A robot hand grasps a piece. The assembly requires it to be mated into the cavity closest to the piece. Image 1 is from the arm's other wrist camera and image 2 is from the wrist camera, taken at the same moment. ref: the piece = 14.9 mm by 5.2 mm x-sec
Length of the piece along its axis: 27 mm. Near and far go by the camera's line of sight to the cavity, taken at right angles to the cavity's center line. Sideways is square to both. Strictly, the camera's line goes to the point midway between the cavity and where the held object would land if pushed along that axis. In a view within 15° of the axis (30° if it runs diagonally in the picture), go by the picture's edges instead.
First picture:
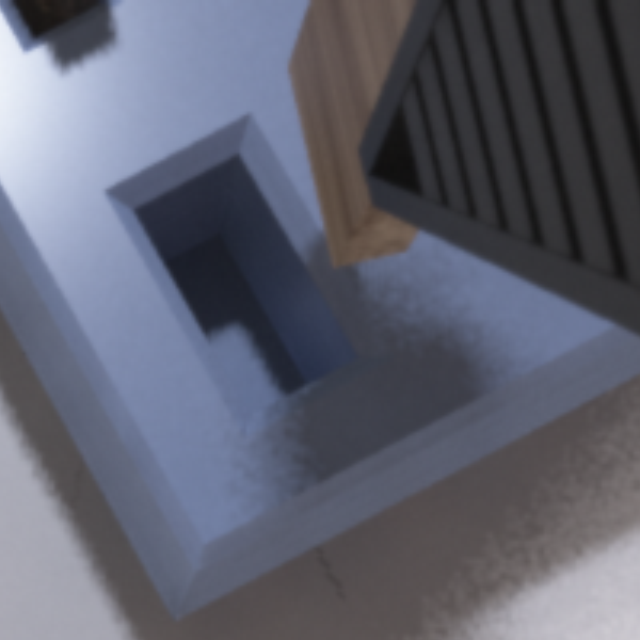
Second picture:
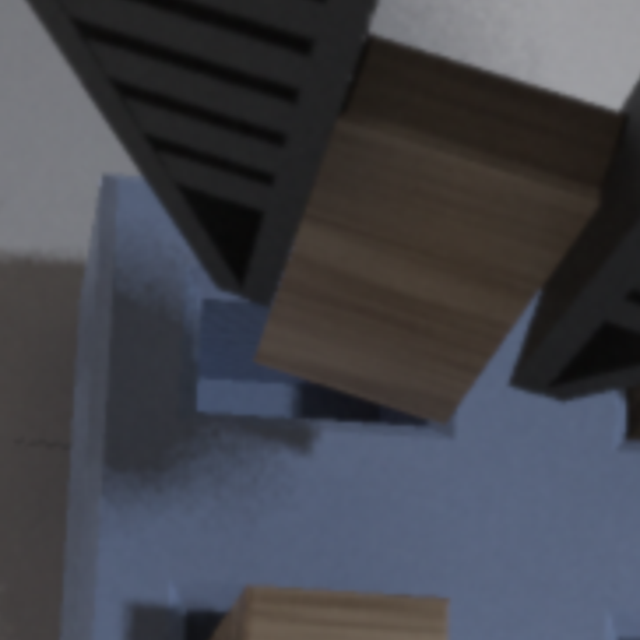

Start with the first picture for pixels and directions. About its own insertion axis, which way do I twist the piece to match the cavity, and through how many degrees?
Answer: Counterclockwise, through 16 degrees.

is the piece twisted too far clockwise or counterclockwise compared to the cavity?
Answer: clockwise

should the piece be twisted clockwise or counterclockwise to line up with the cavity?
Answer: counterclockwise

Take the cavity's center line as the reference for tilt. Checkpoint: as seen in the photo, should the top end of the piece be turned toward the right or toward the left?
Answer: left

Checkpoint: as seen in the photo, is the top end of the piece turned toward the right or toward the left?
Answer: right

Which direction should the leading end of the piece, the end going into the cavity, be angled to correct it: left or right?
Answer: right

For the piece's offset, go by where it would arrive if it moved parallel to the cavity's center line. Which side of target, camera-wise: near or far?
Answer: Far.

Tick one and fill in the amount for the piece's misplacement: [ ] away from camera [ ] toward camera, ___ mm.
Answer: Away from camera, 5 mm

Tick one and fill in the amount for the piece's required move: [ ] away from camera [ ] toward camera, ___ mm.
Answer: Toward camera, 5 mm

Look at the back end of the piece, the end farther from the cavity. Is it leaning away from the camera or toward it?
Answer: Toward it

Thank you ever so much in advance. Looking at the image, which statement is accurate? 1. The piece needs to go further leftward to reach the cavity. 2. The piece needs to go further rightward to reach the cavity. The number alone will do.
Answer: 1

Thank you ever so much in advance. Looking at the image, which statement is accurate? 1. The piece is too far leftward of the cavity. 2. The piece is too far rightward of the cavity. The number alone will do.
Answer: 2

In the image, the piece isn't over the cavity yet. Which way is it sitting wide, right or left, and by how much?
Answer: Right, 4 mm
